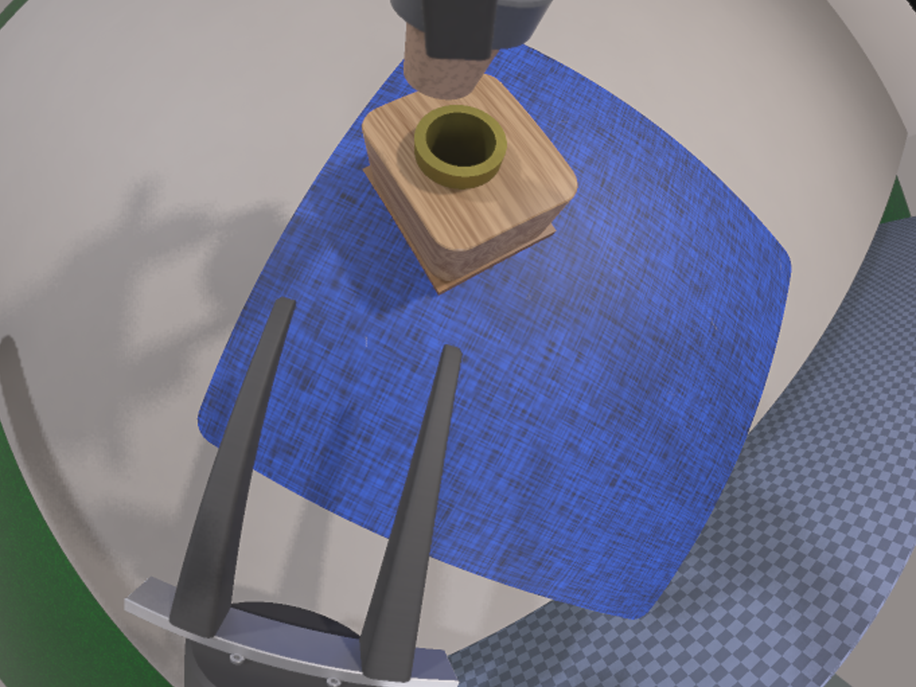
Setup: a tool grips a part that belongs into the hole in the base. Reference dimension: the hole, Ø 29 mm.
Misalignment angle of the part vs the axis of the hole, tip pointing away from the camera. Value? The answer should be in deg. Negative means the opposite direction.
-1.5
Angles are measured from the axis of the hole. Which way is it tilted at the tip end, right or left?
left
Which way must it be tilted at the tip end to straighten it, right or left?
right
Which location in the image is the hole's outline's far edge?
(463, 112)
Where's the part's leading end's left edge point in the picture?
(403, 67)
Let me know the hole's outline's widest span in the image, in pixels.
71 px
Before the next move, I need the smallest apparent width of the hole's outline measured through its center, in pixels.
54 px
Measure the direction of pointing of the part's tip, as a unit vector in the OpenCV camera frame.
[-0.16, 0.02, 0.99]
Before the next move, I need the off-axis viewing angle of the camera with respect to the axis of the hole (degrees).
36.2°
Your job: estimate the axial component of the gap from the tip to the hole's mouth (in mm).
36.3 mm
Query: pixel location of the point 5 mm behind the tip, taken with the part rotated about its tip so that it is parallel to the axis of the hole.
(440, 64)
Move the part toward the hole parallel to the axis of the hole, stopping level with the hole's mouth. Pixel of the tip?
(435, 133)
